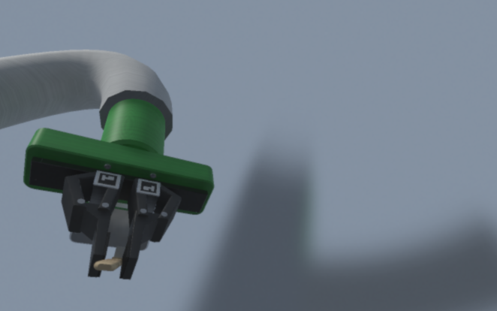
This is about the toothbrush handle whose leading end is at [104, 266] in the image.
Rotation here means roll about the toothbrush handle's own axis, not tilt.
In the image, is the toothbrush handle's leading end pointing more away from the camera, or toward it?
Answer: Toward

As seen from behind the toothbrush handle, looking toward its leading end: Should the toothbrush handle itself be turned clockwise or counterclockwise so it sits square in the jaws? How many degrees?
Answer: Clockwise, 1 degree
